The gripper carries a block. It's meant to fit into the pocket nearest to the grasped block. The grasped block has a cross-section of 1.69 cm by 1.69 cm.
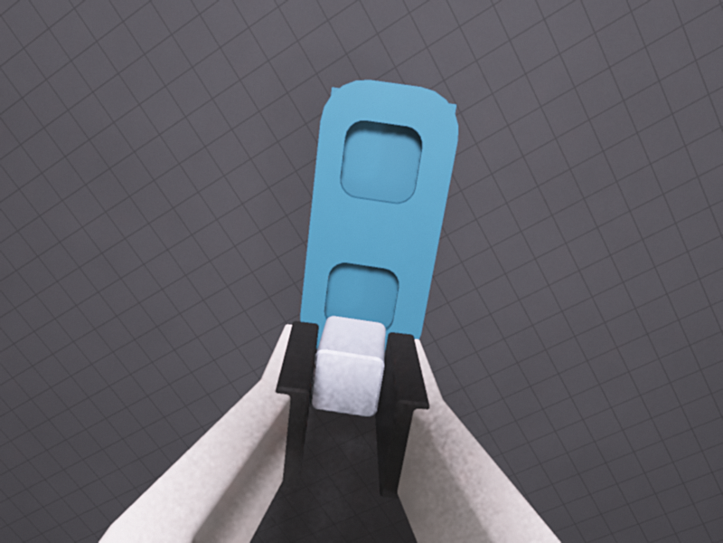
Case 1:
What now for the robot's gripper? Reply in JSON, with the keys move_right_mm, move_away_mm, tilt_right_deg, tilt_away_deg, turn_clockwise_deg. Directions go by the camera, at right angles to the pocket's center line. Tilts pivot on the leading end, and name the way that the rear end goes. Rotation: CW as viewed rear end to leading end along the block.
{"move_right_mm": 0.0, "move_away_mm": -1.2, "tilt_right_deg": 0, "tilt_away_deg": 0, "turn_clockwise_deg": 0}

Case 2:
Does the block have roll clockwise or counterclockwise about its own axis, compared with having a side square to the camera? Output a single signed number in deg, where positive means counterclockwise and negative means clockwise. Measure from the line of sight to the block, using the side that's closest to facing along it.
1

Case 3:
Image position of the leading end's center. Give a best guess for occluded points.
(352, 345)

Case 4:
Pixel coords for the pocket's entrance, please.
(361, 298)

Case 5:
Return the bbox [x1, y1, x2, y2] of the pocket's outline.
[322, 260, 401, 335]

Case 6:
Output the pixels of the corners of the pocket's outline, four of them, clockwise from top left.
(330, 260), (401, 270), (390, 335), (322, 325)

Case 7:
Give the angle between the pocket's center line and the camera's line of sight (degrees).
22°

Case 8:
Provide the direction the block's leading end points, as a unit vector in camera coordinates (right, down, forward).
[0.07, -0.32, 0.95]

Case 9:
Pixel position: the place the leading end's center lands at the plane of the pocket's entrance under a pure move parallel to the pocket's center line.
(360, 302)
